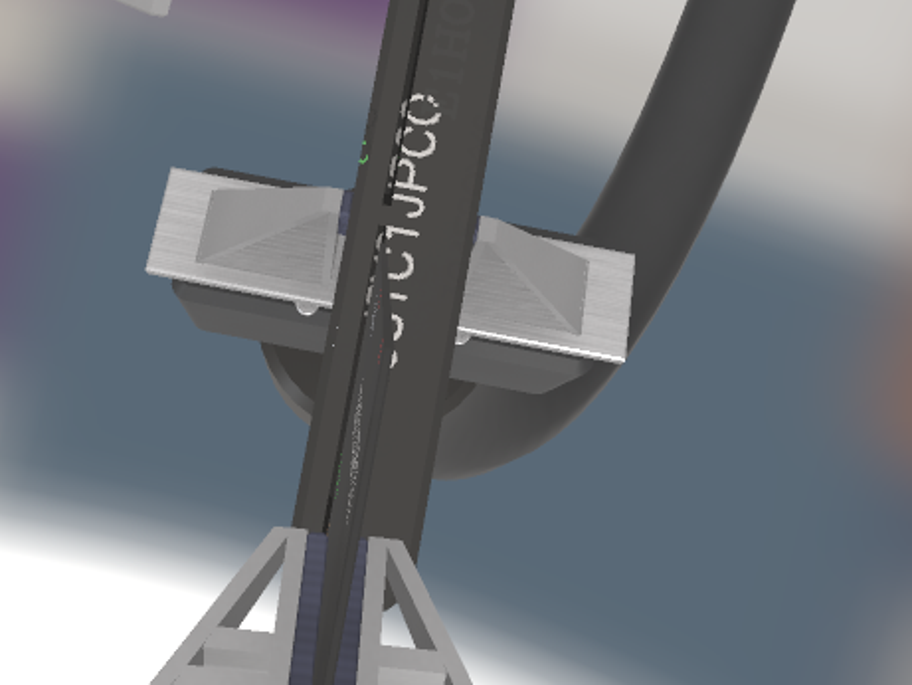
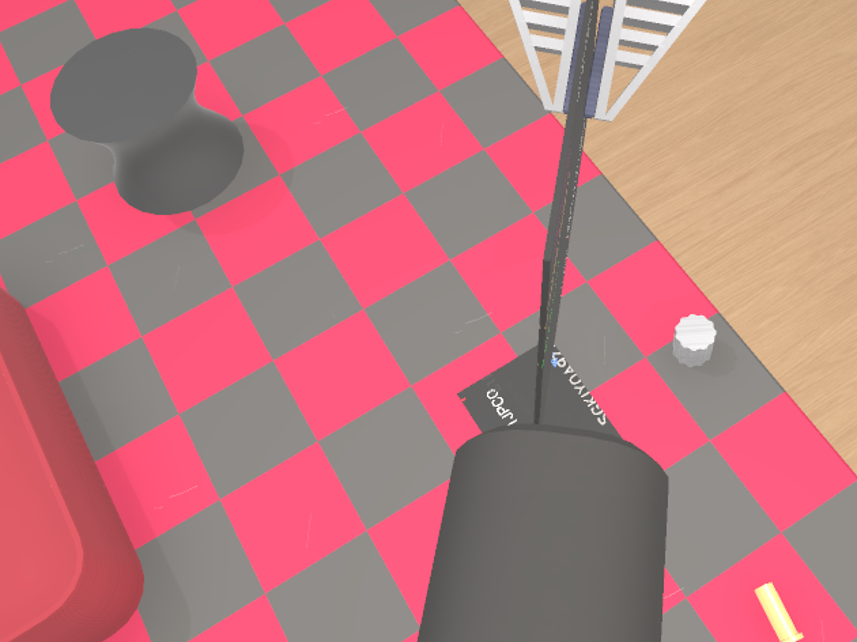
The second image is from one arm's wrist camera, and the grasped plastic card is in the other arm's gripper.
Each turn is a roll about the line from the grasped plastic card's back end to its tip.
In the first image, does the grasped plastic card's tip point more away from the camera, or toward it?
away
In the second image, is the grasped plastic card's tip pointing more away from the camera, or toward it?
toward
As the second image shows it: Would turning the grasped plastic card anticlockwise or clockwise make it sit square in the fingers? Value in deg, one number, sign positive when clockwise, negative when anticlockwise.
4
